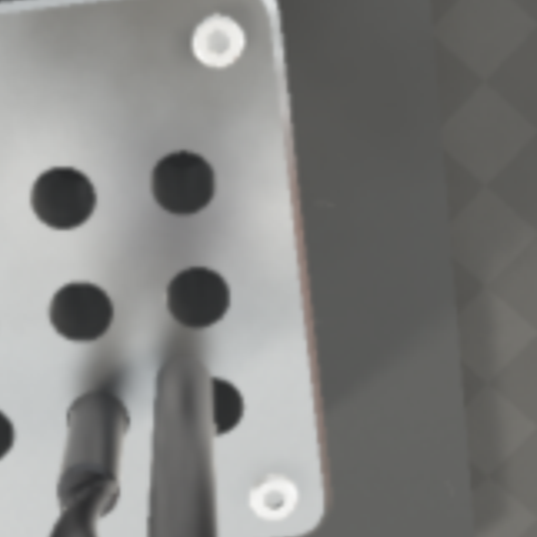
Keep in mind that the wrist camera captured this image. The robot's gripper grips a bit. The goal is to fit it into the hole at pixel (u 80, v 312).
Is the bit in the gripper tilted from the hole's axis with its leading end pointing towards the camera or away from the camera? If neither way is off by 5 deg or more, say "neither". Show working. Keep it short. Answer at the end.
If it were straight, the bit would be seen about 22° from end-on
It's seen about 23° from end-on
Its tail end leans 23 - 22 = 1° away from the camera, so its leading end points towards the camera
=> neither
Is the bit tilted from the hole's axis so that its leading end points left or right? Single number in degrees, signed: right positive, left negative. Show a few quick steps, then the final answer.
Leading end at (183,381)
20 mm back along its center line: (183,482)
If it were straight, that would be at (184,476)
The difference has a component of 1.0 px left
At about 12.8 px/mm, that's 1.0 / 12.8 = 0.1 mm
Its tail end leans asin(0.1 / 20) = 0° that way
=> 0
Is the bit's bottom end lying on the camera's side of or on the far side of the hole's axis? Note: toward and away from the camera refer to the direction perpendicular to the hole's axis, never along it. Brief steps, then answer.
Leading end at (183,381), hole at (80,312)
Gap along the axis ≈ 0.2 mm
Pushed straight in, it lands at (183,380)
Its miss has a component of 58.9 px away from the camera
Scale that way ≈ 10.32 px/mm
Offset = 58.9 / 10.32 = 5.7 mm
=> Far side
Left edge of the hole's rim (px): (48,309)
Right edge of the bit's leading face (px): (206,383)
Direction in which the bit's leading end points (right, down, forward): [0.01, -0.29, 0.96]
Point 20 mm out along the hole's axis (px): (63,396)
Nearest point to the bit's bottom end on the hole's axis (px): (80,312)
